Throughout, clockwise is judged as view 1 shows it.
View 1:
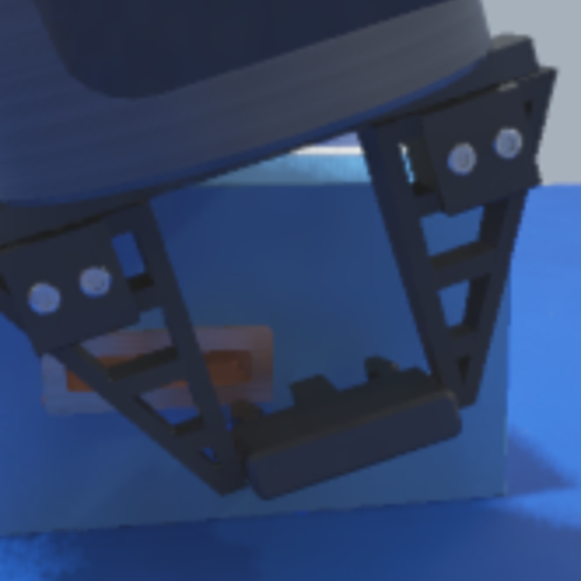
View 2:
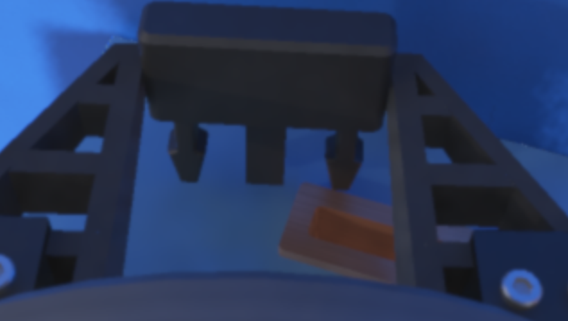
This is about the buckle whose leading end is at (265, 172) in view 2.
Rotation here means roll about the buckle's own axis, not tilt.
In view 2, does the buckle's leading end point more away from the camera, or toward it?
away
